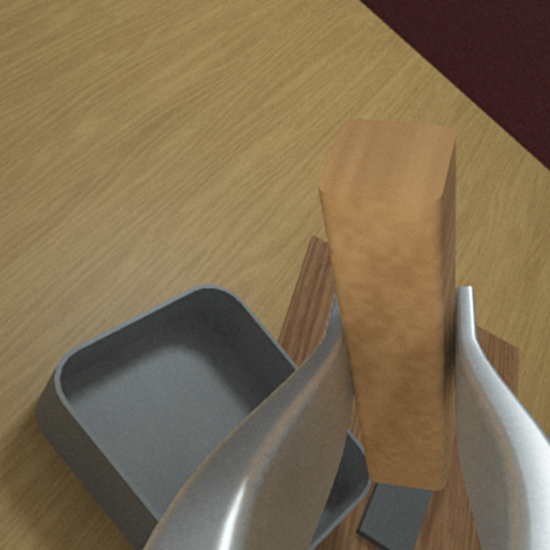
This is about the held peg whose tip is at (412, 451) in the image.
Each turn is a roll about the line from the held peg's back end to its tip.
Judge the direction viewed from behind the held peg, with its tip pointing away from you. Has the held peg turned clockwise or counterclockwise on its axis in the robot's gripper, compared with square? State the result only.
Clockwise
